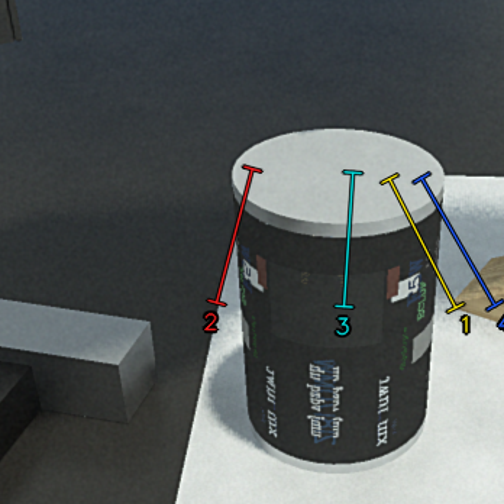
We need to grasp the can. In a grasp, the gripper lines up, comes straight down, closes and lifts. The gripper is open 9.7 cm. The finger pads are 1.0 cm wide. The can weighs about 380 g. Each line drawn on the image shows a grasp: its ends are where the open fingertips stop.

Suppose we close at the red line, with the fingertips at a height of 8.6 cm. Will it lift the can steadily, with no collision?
No
